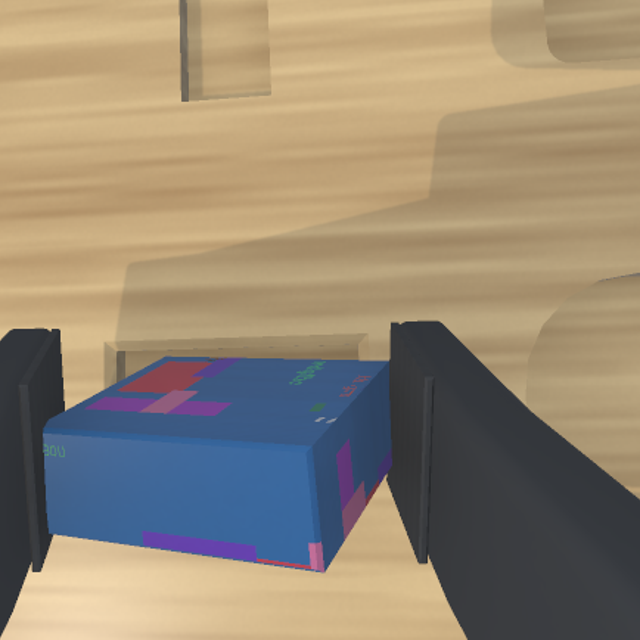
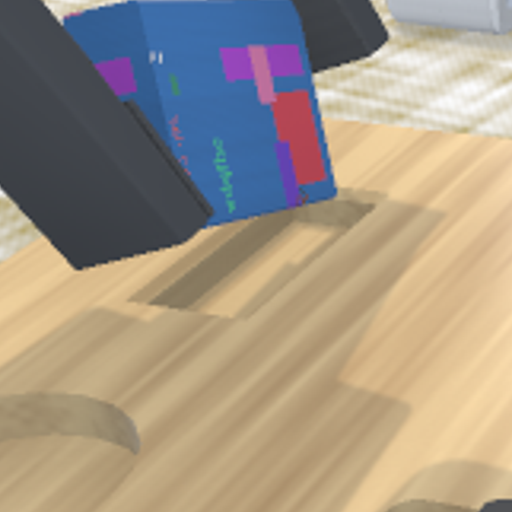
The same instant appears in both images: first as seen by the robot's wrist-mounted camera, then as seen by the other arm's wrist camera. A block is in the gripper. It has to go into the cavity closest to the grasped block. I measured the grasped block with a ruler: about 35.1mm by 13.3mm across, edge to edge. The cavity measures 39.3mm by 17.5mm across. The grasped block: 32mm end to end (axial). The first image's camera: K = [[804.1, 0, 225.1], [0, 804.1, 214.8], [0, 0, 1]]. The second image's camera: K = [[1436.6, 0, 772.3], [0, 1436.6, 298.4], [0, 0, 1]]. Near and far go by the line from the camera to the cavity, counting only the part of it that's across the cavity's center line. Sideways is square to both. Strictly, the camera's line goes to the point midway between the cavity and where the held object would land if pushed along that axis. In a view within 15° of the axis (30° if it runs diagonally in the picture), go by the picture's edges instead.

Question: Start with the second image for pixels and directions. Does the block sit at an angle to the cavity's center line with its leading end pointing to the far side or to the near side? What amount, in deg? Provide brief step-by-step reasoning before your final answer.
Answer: If it were straight, the block would be seen about 65° from end-on
It's seen about 88° from end-on
Its back end leans 88 - 65 = 23° to the far side, so its leading end points to the near side
So: 23° to the near side
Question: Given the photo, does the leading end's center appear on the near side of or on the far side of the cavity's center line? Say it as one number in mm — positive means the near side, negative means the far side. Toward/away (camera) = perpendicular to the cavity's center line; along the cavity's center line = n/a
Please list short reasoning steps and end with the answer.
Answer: Leading end at (234, 219), cavity at (266, 243)
Gap along the axis ≈ 8.1 mm
Pushed straight in, it lands at (244, 265)
Its miss has a component of 17.6 px to the near side
Scale that way ≈ 2.89 px/mm
Offset = 17.6 / 2.89 = 6.1 mm
So: 6.1
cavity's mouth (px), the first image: (234, 404)
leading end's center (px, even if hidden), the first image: (275, 402)
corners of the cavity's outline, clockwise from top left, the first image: (113, 351), (358, 344), (364, 460), (114, 463)
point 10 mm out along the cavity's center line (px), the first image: (225, 408)
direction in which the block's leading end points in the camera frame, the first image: [0.43, -0.11, 0.90]
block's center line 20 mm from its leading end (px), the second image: (204, 87)
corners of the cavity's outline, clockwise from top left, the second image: (141, 297), (286, 184), (377, 196), (243, 312)
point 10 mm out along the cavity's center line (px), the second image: (254, 187)
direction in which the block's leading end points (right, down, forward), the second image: [0.16, 0.97, 0.16]
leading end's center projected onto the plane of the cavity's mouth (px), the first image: (280, 398)
